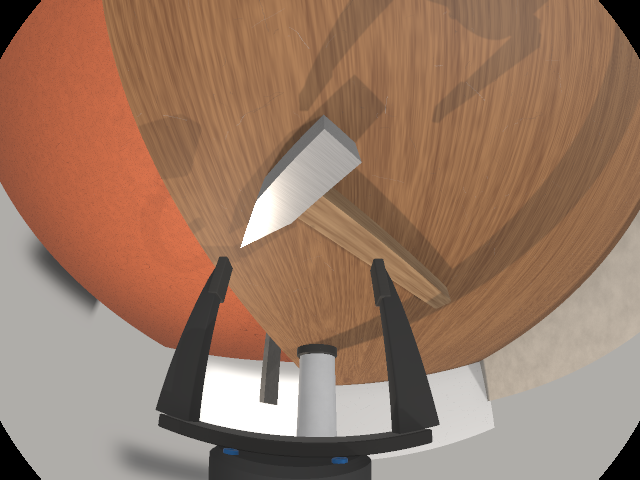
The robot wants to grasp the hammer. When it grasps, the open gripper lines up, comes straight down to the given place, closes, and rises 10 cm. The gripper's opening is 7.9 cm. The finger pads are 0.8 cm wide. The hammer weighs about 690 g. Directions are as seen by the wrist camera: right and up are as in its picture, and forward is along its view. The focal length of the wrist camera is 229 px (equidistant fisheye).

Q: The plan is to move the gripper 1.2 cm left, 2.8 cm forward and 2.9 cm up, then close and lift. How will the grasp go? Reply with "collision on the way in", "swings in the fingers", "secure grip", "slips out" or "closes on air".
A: closes on air

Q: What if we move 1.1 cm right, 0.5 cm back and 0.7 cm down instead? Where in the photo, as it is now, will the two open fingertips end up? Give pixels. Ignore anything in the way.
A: (247, 276) and (393, 277)

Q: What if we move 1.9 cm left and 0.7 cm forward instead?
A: (208, 260) and (337, 263)

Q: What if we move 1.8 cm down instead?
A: (231, 293) and (370, 296)

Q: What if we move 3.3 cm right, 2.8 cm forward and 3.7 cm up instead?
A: (293, 202) and (407, 205)
